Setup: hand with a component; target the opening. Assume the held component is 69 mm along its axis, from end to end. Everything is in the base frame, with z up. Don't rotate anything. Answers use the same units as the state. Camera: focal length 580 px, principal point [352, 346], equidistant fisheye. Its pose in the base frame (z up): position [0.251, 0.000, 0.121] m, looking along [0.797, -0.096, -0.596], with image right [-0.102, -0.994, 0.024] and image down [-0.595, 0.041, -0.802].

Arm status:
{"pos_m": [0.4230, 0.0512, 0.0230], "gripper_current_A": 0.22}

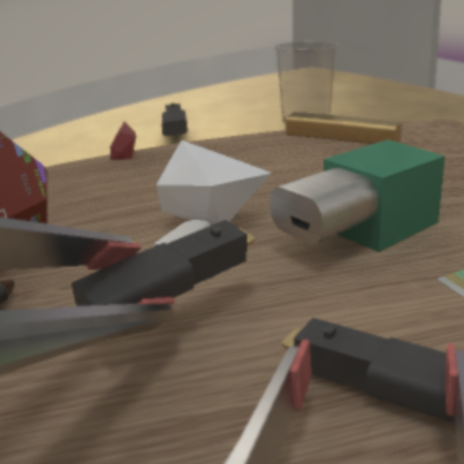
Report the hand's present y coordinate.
0.0512 m

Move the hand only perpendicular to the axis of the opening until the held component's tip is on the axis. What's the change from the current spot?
[-0.0002, -0.0002, -0.0040]
